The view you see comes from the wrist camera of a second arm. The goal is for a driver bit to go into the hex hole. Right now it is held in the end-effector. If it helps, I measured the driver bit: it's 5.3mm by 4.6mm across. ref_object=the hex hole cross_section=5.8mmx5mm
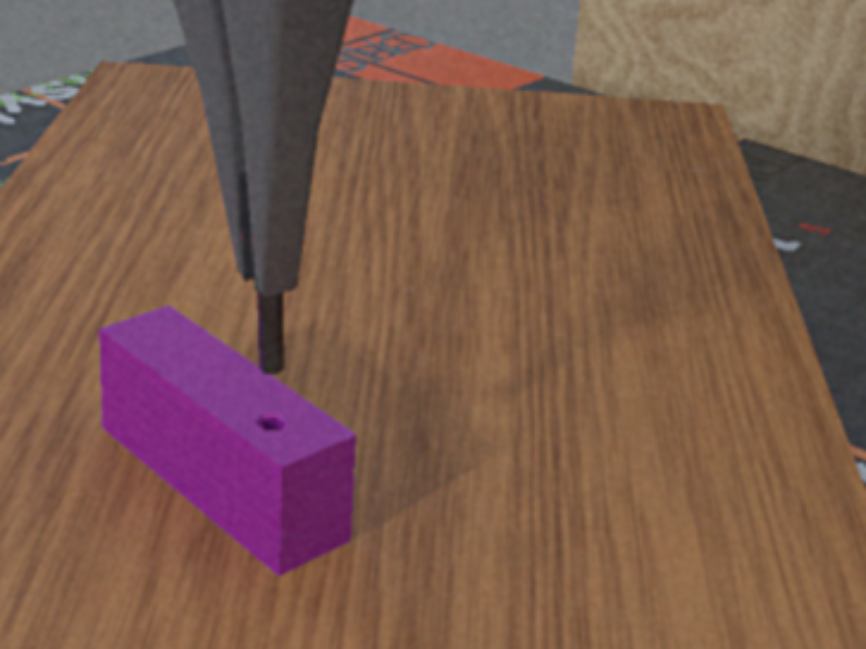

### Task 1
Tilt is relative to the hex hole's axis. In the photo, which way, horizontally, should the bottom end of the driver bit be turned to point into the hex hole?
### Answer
Left
